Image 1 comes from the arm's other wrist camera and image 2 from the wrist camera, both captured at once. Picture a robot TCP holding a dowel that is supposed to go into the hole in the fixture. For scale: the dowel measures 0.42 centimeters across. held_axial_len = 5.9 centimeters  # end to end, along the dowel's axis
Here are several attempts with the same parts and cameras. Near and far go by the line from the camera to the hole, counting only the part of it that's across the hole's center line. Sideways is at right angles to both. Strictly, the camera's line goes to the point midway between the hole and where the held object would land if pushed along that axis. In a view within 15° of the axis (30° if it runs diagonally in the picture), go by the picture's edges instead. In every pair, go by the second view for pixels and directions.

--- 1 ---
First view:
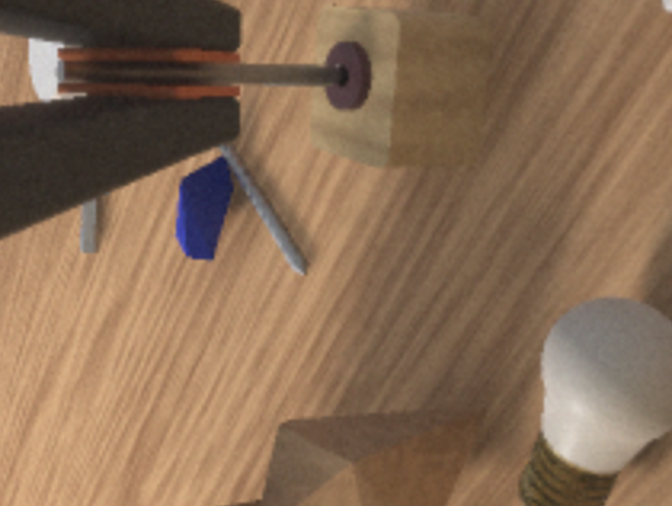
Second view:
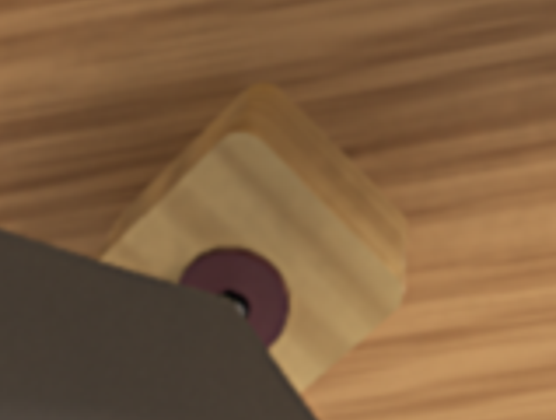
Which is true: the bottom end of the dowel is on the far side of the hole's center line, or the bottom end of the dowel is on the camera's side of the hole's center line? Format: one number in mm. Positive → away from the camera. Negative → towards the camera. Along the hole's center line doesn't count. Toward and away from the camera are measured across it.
0.0
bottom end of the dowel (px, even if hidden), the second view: [230, 308]
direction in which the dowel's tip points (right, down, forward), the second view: [0.02, -0.50, 0.86]

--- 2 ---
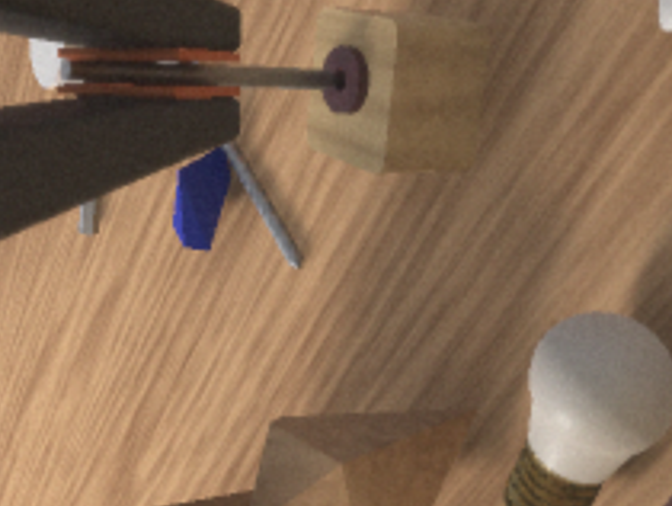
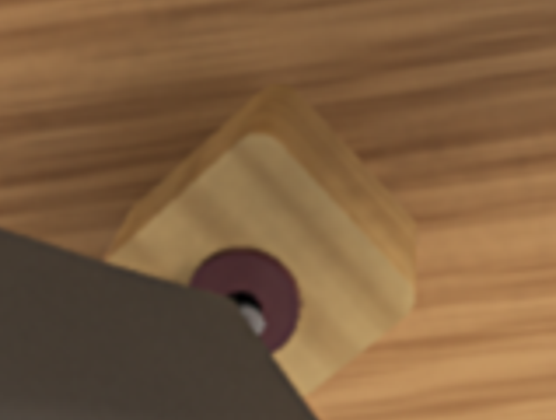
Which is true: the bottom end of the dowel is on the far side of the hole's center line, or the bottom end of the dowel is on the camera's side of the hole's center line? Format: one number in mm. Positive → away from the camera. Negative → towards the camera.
0.4
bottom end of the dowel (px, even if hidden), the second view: [249, 314]
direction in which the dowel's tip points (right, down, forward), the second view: [0.09, -0.48, 0.88]

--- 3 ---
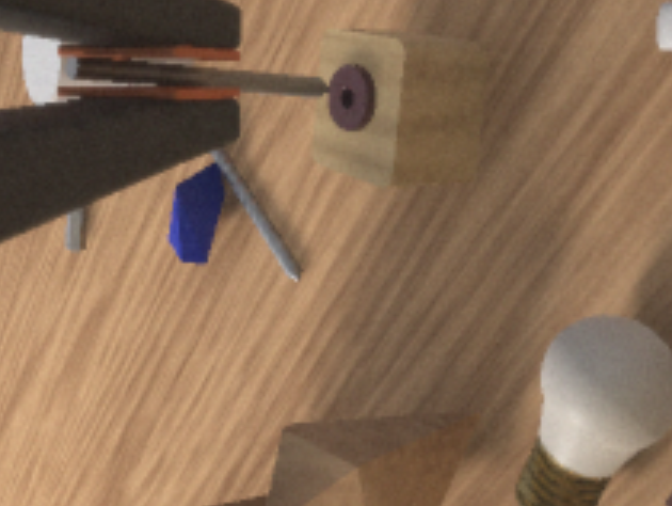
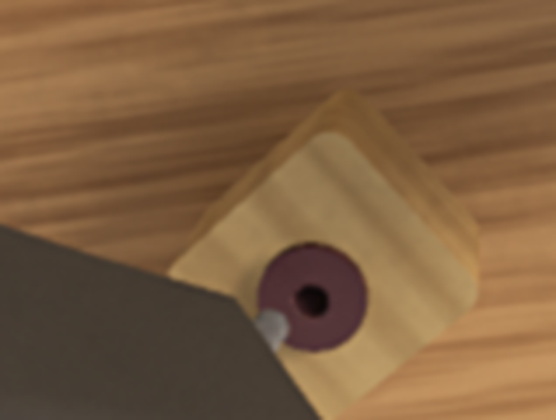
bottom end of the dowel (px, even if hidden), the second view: [276, 319]
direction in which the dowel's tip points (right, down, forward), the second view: [0.17, -0.45, 0.88]
